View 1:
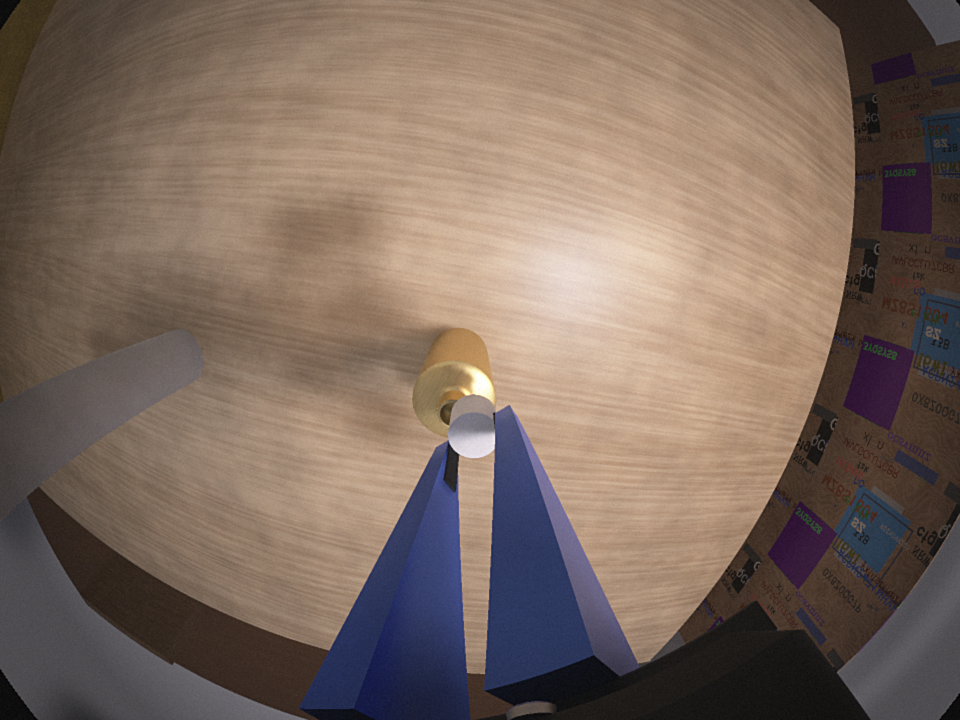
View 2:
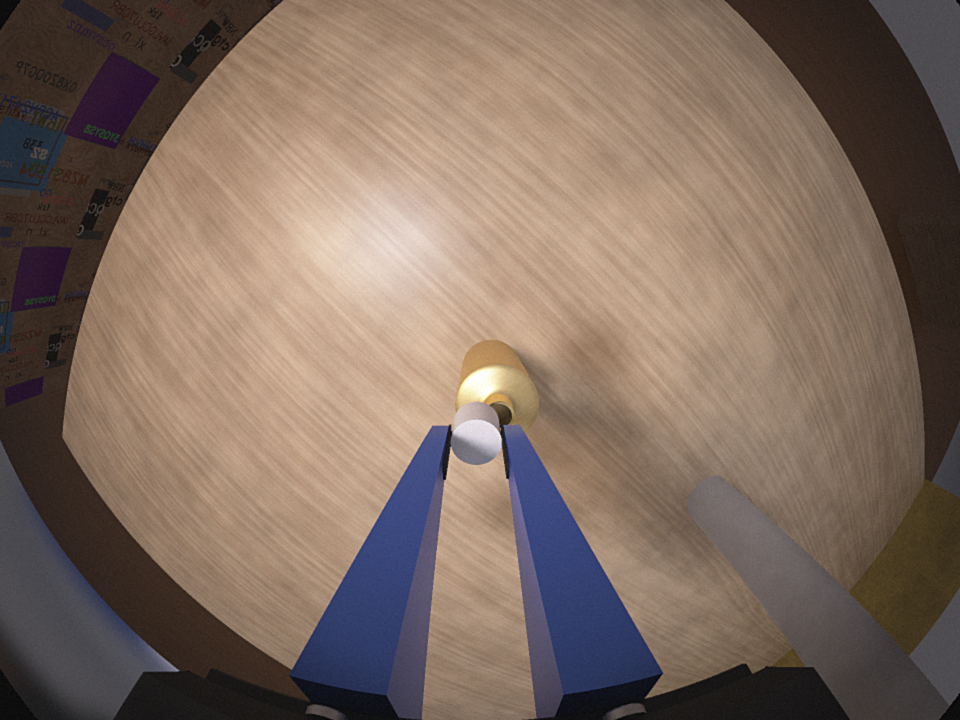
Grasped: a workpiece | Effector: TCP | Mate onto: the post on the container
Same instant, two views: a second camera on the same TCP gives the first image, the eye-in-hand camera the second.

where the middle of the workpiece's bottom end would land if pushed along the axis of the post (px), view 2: (476, 413)
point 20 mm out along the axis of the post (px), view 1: (450, 434)

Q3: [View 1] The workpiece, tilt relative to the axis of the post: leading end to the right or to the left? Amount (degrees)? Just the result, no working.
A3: 1° right
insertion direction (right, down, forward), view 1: [-0.05, -0.25, 0.97]

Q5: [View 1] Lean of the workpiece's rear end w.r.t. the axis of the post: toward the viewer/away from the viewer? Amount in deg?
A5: 2° toward
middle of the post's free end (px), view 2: (499, 416)
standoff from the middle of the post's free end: 10.9 mm
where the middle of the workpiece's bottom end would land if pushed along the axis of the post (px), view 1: (473, 405)
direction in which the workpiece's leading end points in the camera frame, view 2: [-0.03, -0.20, 0.98]
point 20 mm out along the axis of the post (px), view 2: (501, 432)

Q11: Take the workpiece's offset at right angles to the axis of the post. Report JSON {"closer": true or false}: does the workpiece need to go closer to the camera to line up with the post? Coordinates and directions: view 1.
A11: {"closer": false}

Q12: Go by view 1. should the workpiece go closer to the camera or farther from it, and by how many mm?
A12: farther from the camera, 5.0 mm
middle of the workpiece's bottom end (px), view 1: (473, 415)
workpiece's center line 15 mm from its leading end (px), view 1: (473, 429)
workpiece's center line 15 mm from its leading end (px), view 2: (476, 437)

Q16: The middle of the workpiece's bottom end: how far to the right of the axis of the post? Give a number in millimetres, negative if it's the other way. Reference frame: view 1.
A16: 9.5

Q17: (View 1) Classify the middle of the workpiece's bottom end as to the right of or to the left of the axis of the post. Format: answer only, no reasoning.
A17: right
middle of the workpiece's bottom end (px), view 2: (476, 422)
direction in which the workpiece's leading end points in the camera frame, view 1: [-0.04, -0.22, 0.98]
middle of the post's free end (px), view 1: (452, 414)

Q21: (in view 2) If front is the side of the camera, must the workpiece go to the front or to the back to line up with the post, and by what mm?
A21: To the back, 2.1 mm.

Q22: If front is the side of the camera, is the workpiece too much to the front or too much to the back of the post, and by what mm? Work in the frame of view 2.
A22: Too much to the front, 2.1 mm.
